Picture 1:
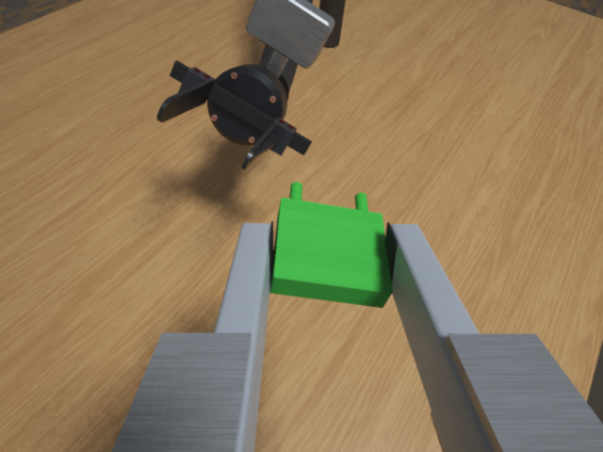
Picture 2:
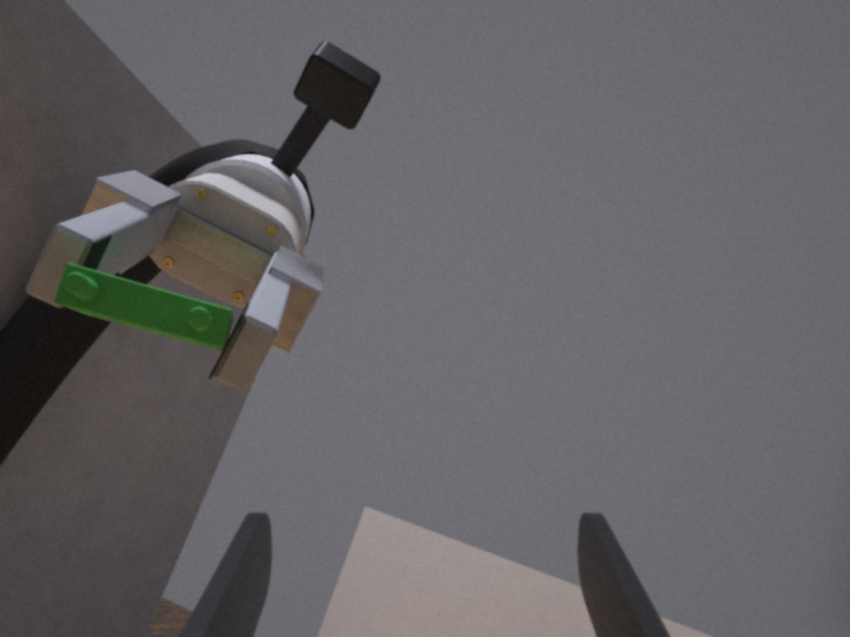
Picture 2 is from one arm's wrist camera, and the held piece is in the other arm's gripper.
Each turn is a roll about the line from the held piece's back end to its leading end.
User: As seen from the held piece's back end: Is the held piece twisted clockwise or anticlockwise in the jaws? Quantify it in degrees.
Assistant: Clockwise, 10°
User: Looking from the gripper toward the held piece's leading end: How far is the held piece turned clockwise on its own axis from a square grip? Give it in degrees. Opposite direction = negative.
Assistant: +10
